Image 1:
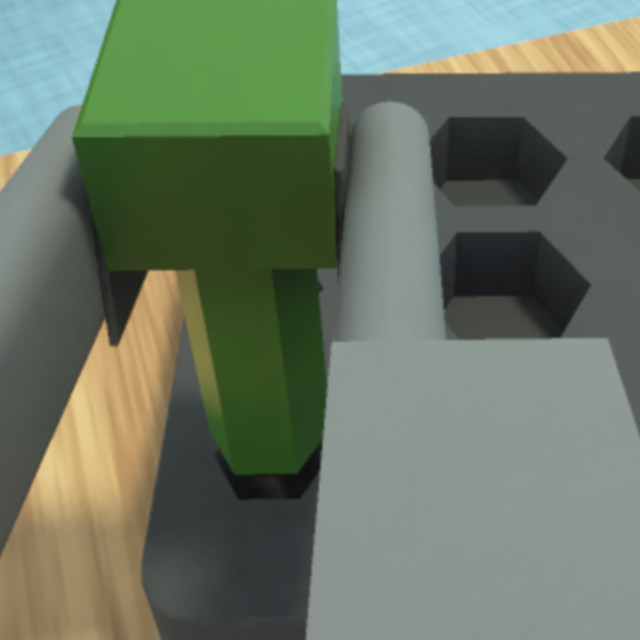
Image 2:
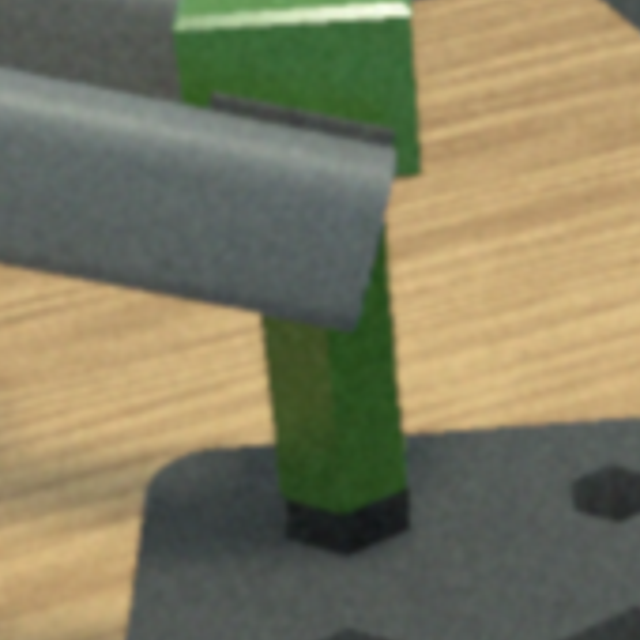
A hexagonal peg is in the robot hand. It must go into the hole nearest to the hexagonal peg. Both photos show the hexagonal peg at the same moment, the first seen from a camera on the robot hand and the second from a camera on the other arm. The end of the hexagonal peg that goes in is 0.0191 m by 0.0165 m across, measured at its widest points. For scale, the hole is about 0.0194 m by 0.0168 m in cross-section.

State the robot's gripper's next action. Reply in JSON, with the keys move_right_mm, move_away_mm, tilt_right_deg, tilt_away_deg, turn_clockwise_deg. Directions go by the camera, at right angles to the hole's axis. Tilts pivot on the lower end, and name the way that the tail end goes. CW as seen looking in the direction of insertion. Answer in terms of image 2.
{"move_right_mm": 0.0, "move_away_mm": 0.0, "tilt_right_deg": 0, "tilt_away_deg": 0, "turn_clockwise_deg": 0}
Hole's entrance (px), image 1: [273, 453]
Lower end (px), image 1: [269, 428]
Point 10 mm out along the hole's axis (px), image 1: [267, 416]
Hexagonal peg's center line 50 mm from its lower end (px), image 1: [235, 196]
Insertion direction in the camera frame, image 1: [-0.01, 0.73, 0.69]
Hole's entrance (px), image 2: [348, 513]
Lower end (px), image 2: [343, 470]
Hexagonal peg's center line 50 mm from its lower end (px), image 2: [310, 135]
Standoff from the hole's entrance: 7.0 mm
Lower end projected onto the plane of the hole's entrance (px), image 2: [347, 513]
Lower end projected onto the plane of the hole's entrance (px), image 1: [273, 453]
